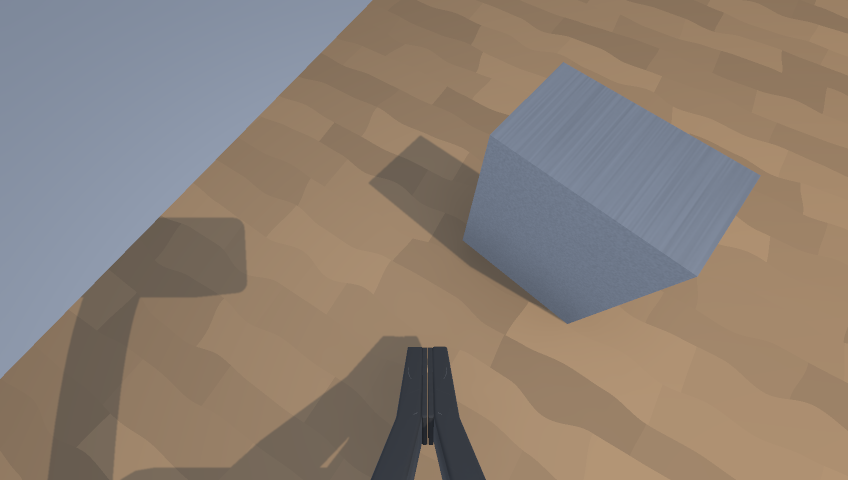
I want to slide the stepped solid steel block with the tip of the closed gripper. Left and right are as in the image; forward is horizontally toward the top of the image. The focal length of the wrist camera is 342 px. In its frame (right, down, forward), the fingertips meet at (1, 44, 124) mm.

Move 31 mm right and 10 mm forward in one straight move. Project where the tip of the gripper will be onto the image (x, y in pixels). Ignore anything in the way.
(510, 330)

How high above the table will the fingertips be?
15 mm

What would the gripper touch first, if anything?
Nothing

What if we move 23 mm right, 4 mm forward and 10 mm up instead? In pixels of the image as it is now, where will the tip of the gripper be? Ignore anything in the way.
(493, 347)

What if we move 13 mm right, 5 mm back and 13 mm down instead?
(459, 374)

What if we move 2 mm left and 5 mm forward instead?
(421, 346)

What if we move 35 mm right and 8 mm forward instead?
(521, 336)

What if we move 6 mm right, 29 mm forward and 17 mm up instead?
(444, 269)
